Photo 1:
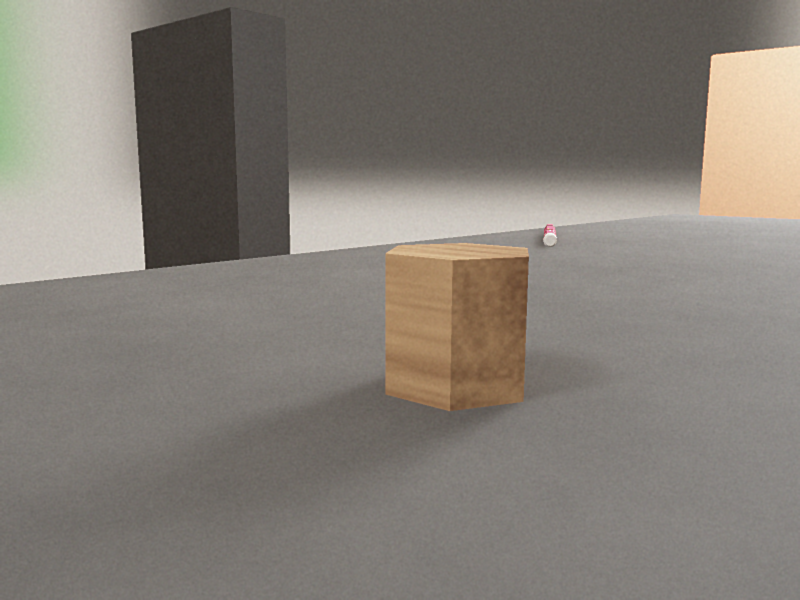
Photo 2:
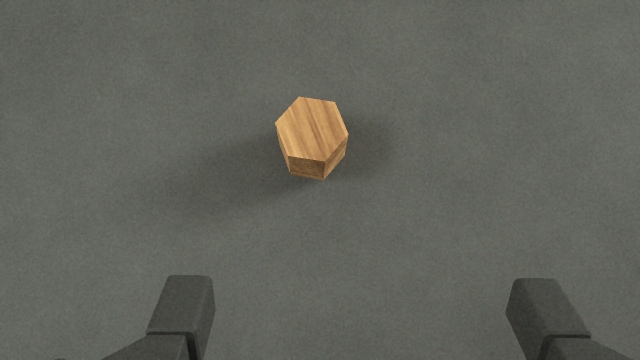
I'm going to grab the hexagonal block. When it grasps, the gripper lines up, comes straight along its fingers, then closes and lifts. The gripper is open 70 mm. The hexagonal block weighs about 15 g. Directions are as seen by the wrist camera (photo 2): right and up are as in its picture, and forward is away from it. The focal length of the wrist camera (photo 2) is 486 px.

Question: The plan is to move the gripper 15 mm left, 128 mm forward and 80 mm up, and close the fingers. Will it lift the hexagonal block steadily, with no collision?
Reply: No.

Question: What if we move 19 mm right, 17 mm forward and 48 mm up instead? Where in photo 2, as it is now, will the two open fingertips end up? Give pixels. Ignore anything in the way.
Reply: [297, 102] and [553, 105]

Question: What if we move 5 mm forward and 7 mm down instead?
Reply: [218, 316] and [501, 319]

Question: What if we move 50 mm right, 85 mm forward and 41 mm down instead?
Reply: [381, 345] and [550, 346]
